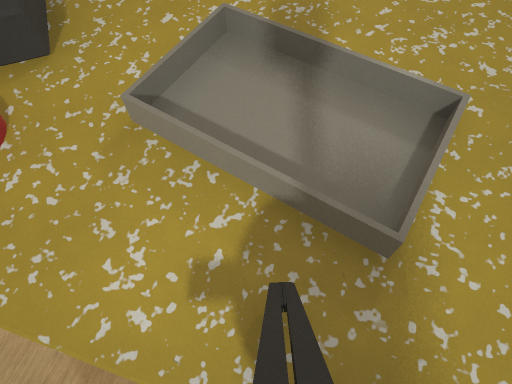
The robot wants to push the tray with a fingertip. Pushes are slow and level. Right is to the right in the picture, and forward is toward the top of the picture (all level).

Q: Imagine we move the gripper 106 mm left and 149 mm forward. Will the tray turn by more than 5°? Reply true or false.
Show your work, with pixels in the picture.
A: The push goes from (281, 285) to (130, 83).
In the picture, it goes mostly up.
The center of mass is at (291, 114).
The push's line passes left of the center of mass.
Pushing up, left of the center of mass, turns it clockwise.
Answer: true

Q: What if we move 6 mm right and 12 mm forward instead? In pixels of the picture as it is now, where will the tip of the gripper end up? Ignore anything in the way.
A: (290, 262)

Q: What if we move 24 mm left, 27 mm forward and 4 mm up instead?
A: (235, 233)

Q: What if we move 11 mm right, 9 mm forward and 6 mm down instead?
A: (300, 272)

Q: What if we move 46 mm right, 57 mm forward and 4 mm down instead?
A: (353, 192)
